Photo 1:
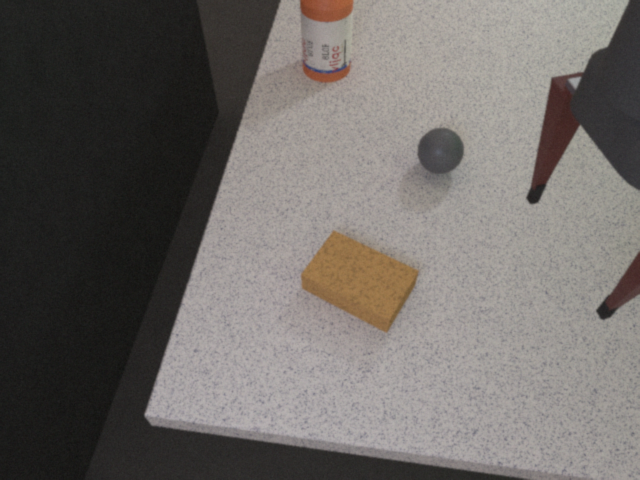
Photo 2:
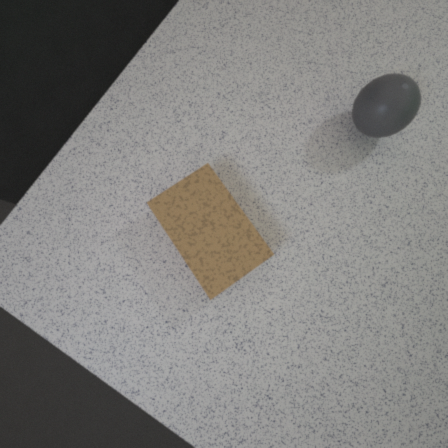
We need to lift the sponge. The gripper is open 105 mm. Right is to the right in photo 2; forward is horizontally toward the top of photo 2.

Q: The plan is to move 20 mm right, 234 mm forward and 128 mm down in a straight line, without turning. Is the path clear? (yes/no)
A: no
